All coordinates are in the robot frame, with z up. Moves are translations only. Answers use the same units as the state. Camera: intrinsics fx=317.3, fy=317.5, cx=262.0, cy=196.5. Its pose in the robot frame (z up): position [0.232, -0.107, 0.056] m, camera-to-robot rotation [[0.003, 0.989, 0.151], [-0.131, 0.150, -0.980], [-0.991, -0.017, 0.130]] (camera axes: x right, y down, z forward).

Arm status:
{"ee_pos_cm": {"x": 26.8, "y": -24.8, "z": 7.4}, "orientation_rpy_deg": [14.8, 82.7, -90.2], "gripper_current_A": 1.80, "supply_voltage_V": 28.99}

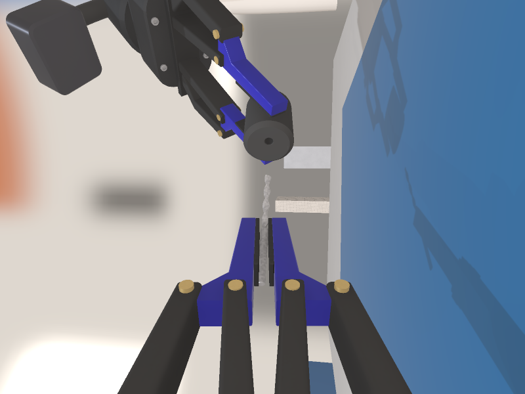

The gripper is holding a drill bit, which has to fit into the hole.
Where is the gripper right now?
{"x": 26.8, "y": -24.8, "z": 7.4}

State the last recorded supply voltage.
28.99 V
